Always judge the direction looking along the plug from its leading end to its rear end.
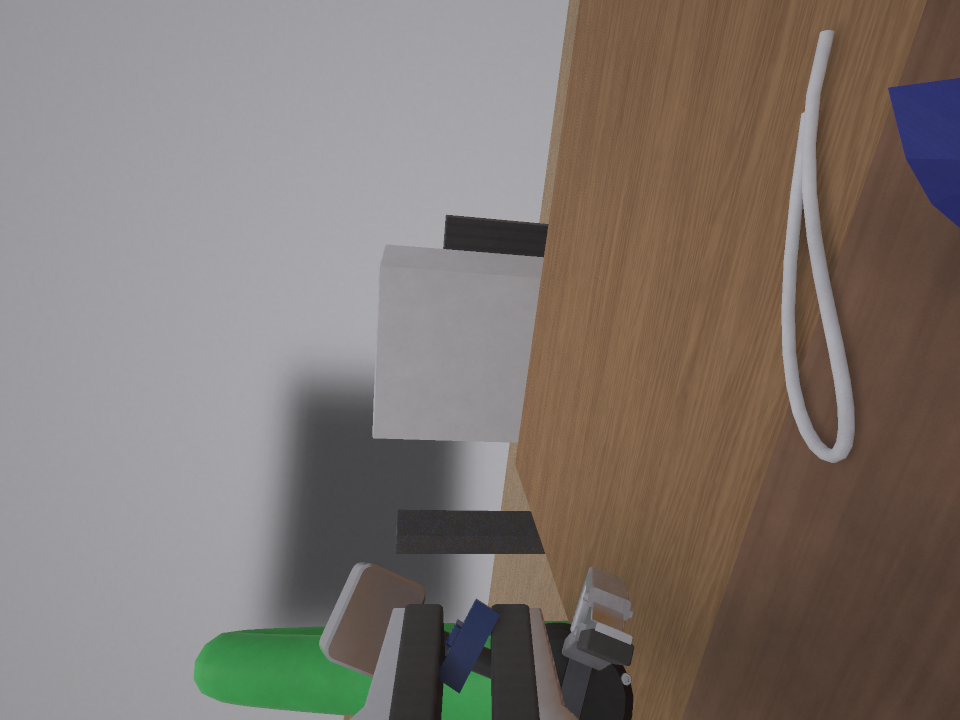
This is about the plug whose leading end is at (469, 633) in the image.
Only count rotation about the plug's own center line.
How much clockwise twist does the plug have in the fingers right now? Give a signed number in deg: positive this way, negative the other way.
-30
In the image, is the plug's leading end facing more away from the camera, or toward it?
Away
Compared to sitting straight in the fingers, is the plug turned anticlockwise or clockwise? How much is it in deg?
30° anticlockwise
